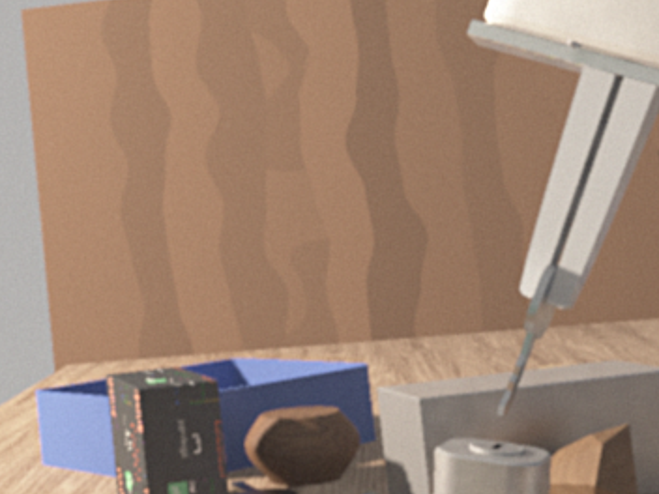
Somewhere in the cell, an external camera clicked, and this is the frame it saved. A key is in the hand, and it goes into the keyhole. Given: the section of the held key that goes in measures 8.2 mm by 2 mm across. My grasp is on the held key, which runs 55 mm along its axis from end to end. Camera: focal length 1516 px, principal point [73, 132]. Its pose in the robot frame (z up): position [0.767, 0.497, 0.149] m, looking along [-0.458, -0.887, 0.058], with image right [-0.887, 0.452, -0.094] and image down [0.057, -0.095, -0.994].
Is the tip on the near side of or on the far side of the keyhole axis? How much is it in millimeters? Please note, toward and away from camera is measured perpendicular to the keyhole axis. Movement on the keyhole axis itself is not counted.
Can't tell exactly from this view: probably between 2 mm to the near side and 12 mm to the far side. I'd look again from closer, or from another side.

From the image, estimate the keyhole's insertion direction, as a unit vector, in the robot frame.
[0.08, -0.13, -0.99]

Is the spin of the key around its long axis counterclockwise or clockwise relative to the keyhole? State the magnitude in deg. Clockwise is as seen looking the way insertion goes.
Can't tell exactly from this view: somewhere between 6.0° clockwise and 29.0° counterclockwise. I'd look again from closer, or from another side.

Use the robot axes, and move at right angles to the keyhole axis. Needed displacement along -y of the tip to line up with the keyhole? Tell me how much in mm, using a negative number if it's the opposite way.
-3

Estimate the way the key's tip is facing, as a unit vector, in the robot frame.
[0.45, -0.17, -0.88]

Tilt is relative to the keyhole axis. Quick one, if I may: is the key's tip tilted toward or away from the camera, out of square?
Toward

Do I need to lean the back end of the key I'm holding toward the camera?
Yes.

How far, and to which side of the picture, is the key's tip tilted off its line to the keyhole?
18.0° to the left

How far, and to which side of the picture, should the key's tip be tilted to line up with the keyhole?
18.0° to the right
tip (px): [500, 415]
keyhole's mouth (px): [497, 446]
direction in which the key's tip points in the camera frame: [-0.39, 0.91, -0.11]
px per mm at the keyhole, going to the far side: 0.6
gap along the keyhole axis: 10 mm
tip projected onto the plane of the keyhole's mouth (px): [499, 444]
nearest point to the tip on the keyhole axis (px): [498, 417]
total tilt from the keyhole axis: 22.3°
